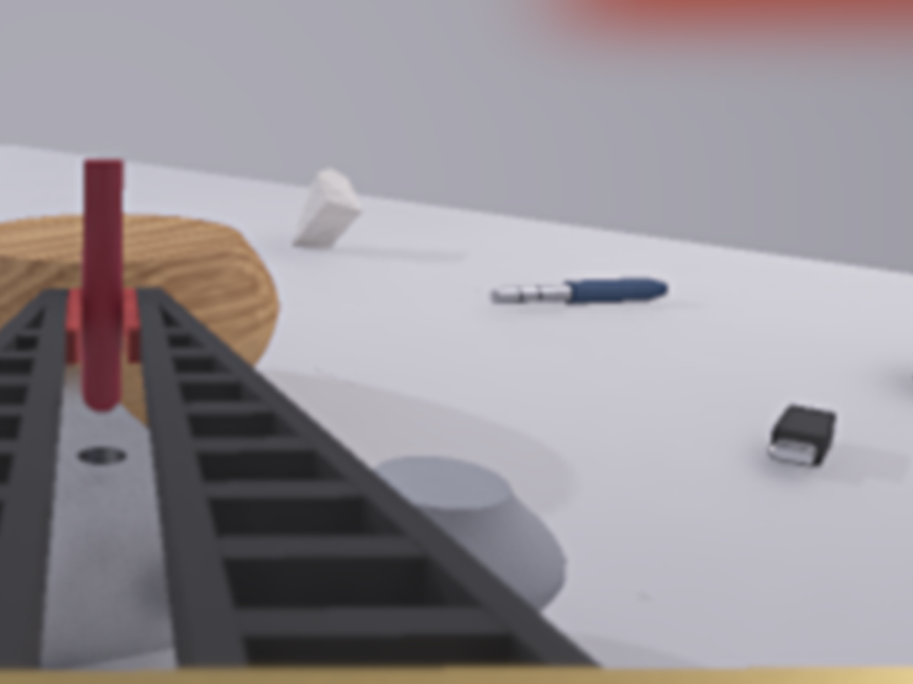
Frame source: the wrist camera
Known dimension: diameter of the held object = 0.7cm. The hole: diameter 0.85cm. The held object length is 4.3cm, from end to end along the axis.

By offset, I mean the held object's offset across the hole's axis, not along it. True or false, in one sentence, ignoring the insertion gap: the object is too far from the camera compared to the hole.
True, it is too far from the camera.
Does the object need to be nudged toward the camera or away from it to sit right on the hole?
Toward it
